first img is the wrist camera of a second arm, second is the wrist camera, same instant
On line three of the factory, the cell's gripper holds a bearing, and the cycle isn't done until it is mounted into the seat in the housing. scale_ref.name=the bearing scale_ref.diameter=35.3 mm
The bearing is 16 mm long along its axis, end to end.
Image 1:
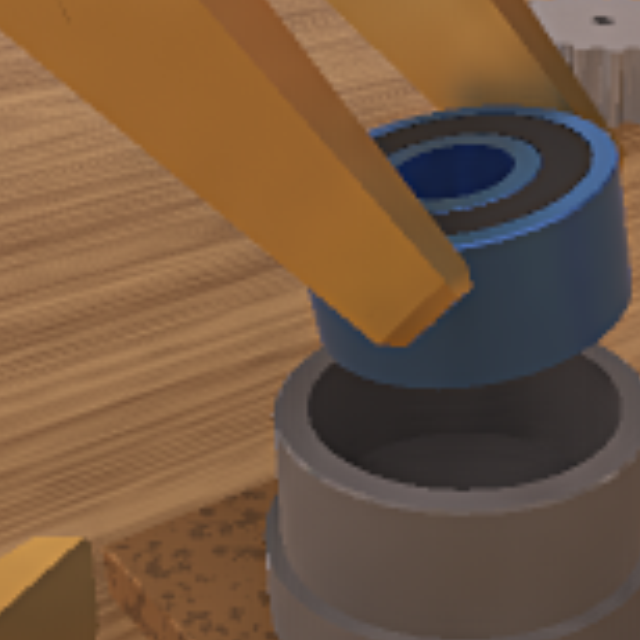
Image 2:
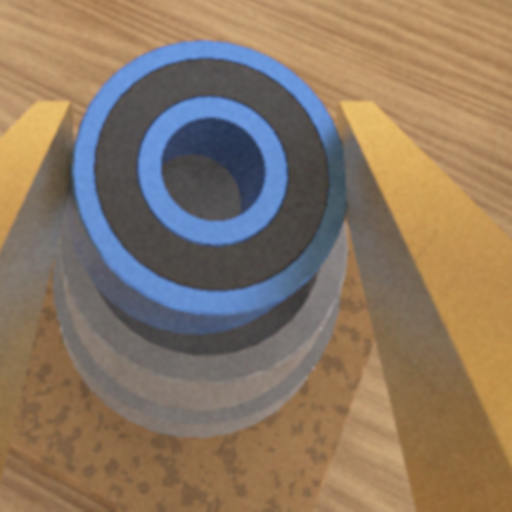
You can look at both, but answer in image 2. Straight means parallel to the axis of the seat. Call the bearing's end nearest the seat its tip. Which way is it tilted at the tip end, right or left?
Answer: left

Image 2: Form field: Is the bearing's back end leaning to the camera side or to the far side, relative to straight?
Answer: The back end leans 6.4° to the camera side.

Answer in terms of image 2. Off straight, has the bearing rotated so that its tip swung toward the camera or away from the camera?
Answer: Away from the camera

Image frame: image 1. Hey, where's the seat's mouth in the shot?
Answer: (465, 400)

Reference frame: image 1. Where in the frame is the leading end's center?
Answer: (474, 300)

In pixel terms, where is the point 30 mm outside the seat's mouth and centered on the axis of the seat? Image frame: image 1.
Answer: (467, 156)

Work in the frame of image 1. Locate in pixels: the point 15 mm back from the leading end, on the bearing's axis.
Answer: (453, 179)

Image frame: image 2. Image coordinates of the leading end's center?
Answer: (193, 201)

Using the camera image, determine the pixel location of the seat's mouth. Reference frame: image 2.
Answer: (204, 231)

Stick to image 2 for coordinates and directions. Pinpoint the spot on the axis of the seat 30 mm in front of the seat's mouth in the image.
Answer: (219, 144)

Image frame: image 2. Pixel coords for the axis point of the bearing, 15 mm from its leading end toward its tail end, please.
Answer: (212, 170)

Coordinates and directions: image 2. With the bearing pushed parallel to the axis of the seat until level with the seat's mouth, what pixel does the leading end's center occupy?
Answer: (189, 231)

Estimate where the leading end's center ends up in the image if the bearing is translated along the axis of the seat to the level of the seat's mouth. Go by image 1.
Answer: (473, 391)

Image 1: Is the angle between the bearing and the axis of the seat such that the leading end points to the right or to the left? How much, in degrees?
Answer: Right, 9.2°

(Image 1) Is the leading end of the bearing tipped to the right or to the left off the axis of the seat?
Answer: Right
